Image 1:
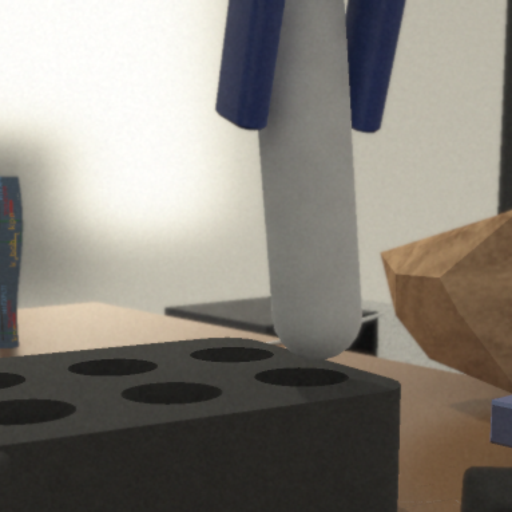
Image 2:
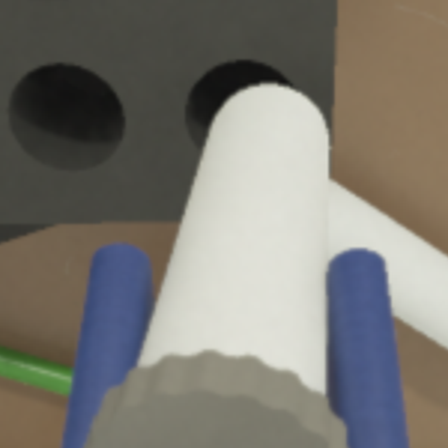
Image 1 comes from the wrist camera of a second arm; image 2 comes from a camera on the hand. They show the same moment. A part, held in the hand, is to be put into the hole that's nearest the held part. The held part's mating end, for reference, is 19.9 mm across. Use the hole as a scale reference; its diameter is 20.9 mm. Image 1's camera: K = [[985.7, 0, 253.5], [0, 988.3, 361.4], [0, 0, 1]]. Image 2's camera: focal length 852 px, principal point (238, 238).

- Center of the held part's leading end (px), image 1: (320, 358)
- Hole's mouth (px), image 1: (301, 376)
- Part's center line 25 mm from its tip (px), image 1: (312, 246)
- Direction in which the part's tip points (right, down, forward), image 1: [0.08, 0.97, 0.22]
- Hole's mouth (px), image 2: (243, 116)
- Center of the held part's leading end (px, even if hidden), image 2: (272, 122)
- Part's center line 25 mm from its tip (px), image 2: (261, 189)
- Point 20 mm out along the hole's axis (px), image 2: (242, 166)
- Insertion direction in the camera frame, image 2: [0.01, -0.52, 0.85]
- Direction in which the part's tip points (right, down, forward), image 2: [0.10, -0.52, 0.85]
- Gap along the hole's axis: 4 mm
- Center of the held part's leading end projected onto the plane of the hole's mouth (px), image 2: (271, 114)
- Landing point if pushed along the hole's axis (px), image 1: (319, 374)
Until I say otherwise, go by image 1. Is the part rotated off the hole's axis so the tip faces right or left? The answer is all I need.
Right
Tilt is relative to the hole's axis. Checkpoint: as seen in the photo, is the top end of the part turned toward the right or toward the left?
left
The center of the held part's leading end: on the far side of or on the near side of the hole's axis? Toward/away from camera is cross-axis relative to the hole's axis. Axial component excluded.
Far side
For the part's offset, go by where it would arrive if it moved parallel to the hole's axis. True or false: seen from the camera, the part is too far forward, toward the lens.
False
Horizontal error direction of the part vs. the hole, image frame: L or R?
R
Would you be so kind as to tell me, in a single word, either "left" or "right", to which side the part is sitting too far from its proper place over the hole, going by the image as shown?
right
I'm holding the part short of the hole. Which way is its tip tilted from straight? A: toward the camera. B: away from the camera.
B
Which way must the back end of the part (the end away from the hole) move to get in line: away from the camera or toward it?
Away from the camera
